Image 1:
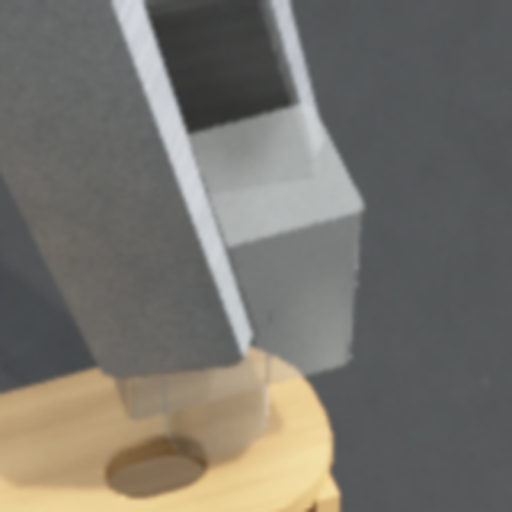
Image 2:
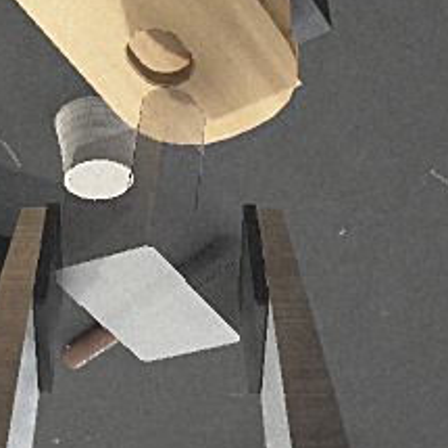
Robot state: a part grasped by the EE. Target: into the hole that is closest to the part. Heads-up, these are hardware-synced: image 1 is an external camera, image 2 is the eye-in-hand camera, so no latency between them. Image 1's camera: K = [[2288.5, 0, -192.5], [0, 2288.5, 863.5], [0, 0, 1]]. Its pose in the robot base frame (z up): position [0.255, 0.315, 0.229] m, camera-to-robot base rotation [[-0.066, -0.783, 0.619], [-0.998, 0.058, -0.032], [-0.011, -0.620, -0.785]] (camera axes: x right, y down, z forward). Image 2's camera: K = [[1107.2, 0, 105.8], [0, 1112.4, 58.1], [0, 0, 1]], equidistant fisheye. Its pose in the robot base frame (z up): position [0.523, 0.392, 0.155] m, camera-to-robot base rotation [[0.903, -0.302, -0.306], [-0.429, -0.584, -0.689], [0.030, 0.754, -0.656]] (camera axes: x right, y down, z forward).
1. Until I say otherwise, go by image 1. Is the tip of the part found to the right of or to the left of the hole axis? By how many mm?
Right, 7.8 mm
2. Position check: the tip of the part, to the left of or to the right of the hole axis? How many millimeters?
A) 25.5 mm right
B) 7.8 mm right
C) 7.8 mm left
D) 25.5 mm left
B
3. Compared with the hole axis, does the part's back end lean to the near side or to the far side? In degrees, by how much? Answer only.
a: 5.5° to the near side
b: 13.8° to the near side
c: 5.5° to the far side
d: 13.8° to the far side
a
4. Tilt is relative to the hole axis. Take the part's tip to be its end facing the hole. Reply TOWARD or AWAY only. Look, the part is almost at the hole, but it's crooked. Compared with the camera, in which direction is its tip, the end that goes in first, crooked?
AWAY
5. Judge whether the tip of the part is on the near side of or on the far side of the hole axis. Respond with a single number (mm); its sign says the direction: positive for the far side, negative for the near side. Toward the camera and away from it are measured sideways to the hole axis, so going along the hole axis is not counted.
0.5
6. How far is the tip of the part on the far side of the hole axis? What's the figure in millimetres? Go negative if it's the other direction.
0.5
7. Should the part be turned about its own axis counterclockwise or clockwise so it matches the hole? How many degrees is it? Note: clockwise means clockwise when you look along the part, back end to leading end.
Counterclockwise, 0.6°
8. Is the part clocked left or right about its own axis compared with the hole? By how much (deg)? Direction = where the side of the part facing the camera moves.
Left, 0.6°
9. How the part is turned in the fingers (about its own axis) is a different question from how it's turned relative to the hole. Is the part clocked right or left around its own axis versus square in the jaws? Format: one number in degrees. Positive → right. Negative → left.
32.0
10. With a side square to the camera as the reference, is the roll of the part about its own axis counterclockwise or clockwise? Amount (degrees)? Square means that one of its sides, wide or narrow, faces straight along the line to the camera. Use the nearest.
Counterclockwise, 18.5°
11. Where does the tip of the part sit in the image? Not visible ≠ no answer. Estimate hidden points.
[216, 427]
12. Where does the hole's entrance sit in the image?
[155, 466]
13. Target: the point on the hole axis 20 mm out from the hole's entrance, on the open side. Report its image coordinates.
[148, 346]
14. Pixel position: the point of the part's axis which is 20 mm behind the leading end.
[218, 314]
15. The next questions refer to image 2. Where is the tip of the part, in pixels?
[174, 111]
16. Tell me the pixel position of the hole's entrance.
[159, 58]
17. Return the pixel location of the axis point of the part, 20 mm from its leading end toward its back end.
[161, 203]
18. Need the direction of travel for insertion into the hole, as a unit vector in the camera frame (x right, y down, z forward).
[0.06, -0.66, 0.75]
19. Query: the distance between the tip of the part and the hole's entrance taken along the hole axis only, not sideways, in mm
5.3 mm
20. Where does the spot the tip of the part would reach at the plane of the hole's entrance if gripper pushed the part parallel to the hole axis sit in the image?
[174, 90]
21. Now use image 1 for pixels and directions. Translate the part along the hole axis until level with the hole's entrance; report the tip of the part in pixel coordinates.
[217, 458]
